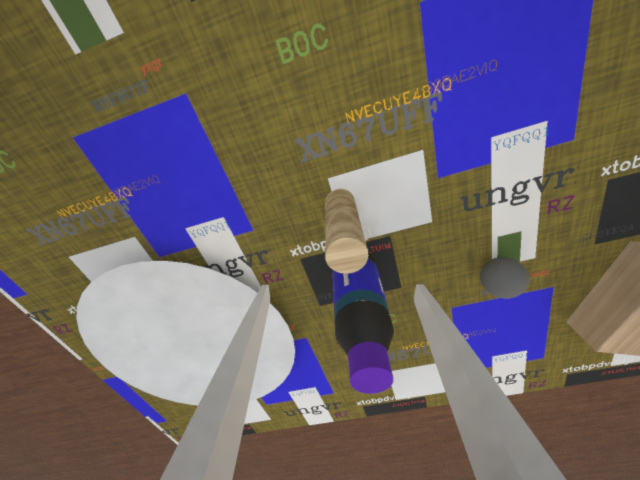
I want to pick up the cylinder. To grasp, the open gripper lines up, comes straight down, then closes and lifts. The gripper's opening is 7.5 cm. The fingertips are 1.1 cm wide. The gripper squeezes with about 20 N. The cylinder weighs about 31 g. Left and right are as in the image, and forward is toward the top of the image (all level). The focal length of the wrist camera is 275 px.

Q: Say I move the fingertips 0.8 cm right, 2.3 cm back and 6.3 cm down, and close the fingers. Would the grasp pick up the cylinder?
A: No.

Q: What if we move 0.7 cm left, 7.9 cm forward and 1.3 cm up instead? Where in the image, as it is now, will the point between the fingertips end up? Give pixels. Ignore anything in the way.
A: (333, 134)

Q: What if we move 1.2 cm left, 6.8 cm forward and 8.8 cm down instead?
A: (321, 125)
